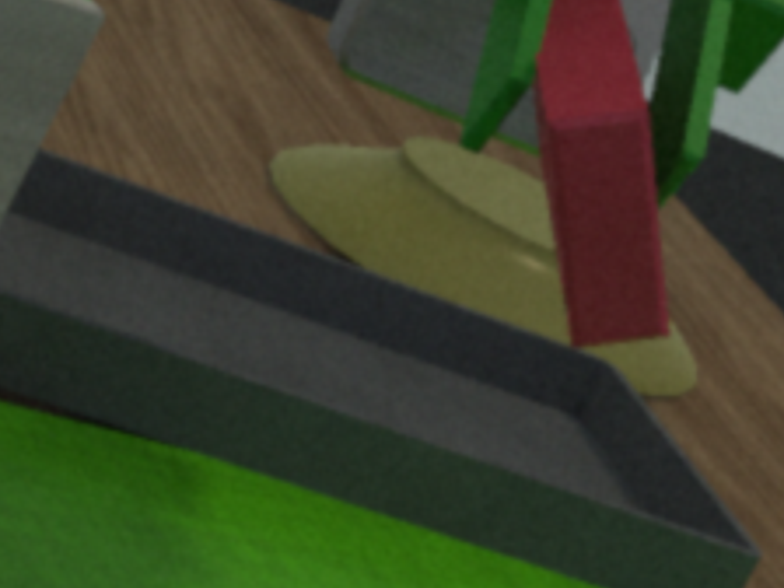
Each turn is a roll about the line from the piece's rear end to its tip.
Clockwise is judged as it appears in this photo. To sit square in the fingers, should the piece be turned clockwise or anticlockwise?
clockwise
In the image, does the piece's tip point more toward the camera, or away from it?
toward
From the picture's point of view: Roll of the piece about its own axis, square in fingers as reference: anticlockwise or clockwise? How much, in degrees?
anticlockwise, 32°
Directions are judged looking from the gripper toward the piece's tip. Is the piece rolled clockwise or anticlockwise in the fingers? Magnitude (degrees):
clockwise, 32°
